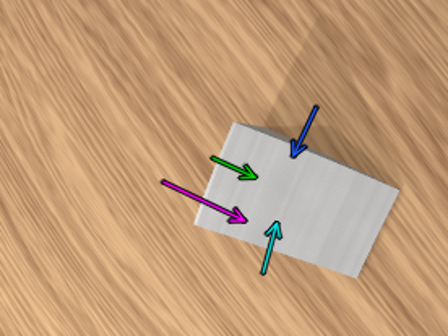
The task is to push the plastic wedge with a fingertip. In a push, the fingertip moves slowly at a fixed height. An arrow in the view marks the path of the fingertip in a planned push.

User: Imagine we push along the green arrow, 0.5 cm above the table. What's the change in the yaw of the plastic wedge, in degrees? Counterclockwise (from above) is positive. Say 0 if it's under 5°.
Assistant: 0
